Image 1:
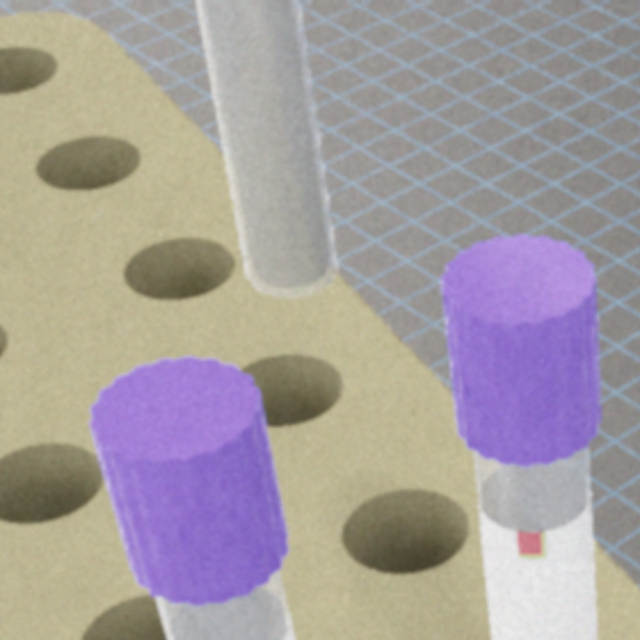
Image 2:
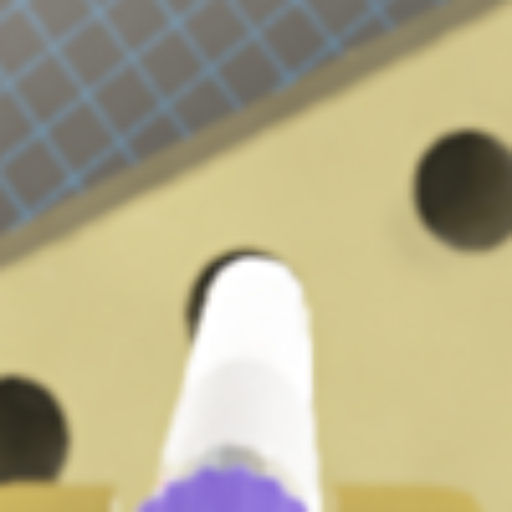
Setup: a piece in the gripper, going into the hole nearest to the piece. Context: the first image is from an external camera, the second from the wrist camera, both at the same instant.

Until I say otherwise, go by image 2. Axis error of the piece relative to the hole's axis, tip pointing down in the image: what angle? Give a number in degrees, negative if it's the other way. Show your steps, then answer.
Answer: Tip at (256, 310)
50 mm back along its center line: (241, 458)
If it were straight, that would be at (273, 463)
The difference has a component of 4.8 px up in the image
At about 16.65 px/mm, that's 4.8 / 16.65 = 0.3 mm
Its back end leans asin(0.3 / 50) = 0° that way
Answer: 0
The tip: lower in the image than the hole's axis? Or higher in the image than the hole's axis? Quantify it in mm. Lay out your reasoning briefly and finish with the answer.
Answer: Tip at (256, 310), hole at (245, 313)
Gap along the axis ≈ 16.0 mm
Pushed straight in, it lands at (253, 281)
Its miss has a component of 32.1 px up in the image
Scale that way ≈ 9.66 px/mm
Offset = 32.1 / 9.66 = 3.3 mm
Answer: higher, 3.3 mm
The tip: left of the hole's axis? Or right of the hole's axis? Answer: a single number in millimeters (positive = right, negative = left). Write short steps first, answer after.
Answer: Tip at (256, 310), hole at (245, 313)
Gap along the axis ≈ 16.0 mm
Pushed straight in, it lands at (253, 281)
Its miss has a component of 8.5 px right
Scale that way ≈ 8.83 px/mm
Offset = 8.5 / 8.83 = 1.0 mm
Answer: 1.0
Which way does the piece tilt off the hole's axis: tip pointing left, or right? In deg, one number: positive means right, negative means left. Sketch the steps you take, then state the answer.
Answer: Tip at (256, 310)
50 mm back along its center line: (241, 458)
If it were straight, that would be at (273, 463)
The difference has a component of 32.2 px left
At about 14.78 px/mm, that's 32.2 / 14.78 = 2.2 mm
Its back end leans asin(2.2 / 50) = 3° that way, so its tip points right
Answer: 3
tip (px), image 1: (293, 275)
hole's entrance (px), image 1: (284, 389)
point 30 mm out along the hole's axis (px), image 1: (241, 160)
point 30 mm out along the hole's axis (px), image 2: (249, 381)
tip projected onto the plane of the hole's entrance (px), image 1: (313, 392)
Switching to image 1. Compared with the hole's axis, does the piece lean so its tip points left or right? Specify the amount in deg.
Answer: left, 1 degree
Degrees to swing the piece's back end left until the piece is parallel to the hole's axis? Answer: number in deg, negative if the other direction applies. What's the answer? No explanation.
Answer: 1
